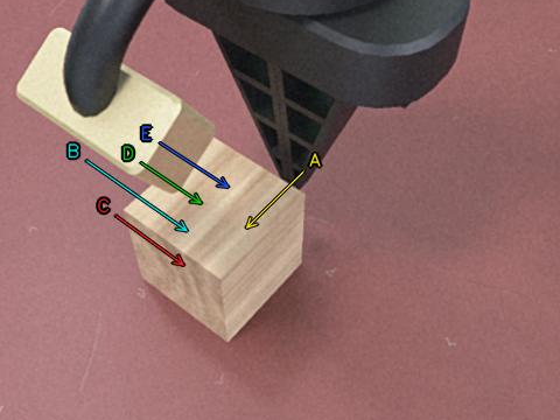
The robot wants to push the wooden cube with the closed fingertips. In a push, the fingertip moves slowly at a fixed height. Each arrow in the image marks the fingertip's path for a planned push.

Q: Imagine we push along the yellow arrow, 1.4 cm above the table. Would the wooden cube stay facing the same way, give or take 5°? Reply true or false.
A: true
